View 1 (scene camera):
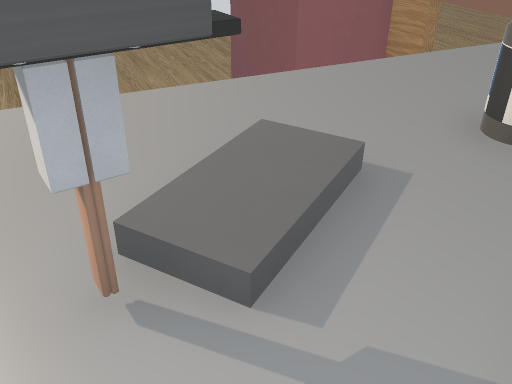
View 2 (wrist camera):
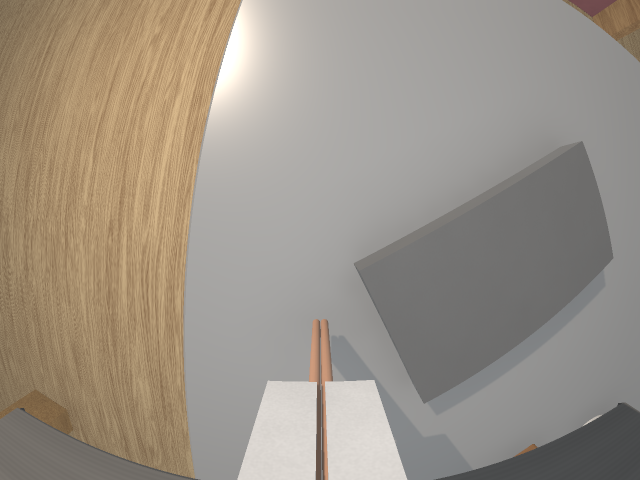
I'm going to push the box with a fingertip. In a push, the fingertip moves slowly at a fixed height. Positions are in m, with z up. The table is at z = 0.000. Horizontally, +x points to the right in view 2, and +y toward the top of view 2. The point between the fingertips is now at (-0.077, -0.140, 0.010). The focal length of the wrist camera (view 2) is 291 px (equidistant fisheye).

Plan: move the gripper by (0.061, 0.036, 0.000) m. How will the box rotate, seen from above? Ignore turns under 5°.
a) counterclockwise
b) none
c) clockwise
c

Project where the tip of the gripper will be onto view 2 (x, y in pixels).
(449, 256)

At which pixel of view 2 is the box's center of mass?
(515, 261)

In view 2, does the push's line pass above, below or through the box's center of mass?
Above it

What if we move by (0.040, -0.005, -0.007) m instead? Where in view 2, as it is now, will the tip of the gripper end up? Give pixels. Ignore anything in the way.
(400, 334)
